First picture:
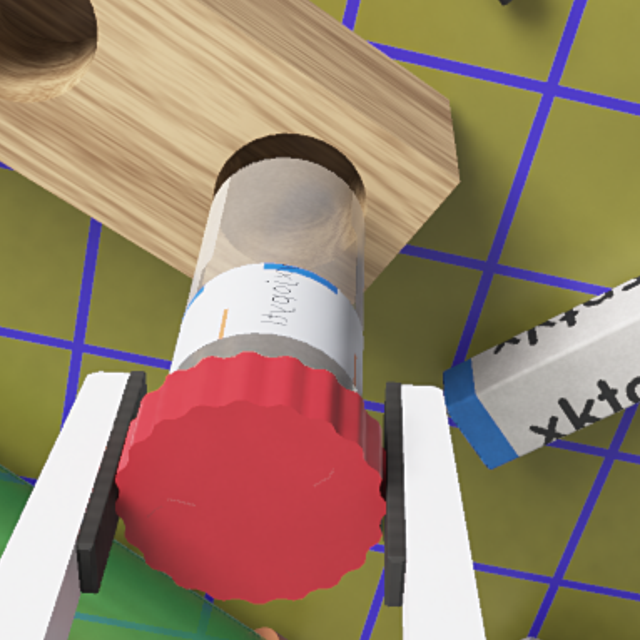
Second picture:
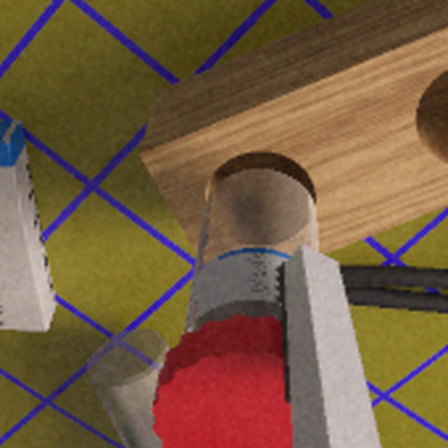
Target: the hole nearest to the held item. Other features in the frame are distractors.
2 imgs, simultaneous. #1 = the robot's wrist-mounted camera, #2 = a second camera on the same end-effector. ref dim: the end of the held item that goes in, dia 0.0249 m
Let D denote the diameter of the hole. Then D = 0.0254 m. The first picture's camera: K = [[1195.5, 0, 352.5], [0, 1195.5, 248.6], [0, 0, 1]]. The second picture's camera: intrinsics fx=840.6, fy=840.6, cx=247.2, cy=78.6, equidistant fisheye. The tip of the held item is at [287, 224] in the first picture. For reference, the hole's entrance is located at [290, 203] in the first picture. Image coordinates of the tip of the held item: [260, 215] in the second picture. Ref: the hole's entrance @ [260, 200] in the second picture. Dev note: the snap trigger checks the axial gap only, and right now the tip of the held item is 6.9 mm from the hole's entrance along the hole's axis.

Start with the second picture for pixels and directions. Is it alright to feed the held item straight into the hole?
Yes. It's lined up and straight, so guide it straight in.
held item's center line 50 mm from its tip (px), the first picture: [261, 426]
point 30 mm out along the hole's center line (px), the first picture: [276, 299]
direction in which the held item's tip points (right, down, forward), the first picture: [0.02, -0.52, 0.85]
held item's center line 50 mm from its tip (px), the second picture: [252, 365]
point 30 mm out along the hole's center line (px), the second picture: [261, 277]
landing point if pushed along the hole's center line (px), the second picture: [259, 199]
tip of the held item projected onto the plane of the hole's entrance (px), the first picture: [290, 204]

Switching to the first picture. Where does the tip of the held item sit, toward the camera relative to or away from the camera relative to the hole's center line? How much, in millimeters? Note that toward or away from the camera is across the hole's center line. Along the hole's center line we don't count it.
0 mm
